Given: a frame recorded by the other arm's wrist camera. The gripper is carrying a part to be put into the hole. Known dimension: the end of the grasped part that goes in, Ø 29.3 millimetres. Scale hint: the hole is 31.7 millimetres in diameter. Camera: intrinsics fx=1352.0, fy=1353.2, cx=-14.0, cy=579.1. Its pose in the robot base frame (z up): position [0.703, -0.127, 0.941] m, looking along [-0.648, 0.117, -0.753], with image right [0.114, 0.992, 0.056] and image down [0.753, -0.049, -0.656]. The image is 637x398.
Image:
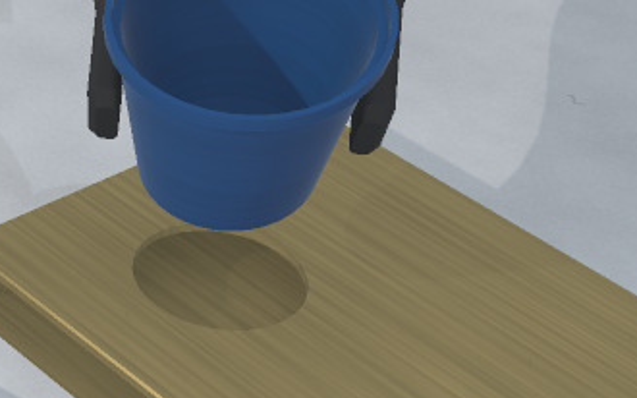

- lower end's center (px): (227, 161)
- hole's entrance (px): (220, 274)
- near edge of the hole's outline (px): (208, 327)
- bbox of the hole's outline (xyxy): [132, 223, 308, 330]
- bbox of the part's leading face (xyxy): [137, 96, 318, 230]
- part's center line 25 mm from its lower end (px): (246, 36)
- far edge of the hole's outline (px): (230, 225)
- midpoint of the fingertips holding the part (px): (234, 131)
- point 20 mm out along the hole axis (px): (242, 175)
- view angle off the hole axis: 55°
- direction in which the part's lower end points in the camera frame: [0.05, 0.46, 0.89]
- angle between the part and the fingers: 71°
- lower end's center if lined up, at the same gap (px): (248, 147)
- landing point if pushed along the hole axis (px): (200, 289)
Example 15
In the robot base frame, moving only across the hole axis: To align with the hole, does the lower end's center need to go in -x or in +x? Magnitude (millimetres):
-x, 4.1 mm
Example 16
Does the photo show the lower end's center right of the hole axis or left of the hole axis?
left
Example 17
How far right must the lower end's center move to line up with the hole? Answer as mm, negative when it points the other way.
2.8
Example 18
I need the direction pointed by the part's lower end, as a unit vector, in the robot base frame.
[-0.22, 0.13, -0.97]
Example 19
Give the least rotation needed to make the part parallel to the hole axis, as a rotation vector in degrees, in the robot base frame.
[-8, -13, 0]
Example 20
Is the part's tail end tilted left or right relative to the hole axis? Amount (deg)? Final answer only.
left, 3°
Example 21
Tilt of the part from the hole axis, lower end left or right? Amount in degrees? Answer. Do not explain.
right, 3°
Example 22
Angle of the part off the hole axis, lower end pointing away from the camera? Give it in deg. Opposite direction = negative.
15
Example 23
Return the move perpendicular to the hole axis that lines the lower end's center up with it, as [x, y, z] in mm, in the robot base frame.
[-4.1, 4.5, 0.0]
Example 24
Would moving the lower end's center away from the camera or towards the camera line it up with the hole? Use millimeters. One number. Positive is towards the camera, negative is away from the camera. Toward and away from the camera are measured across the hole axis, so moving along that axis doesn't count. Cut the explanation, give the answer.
-5.4
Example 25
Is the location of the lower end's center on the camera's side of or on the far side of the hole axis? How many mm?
camera's side, 5.4 mm
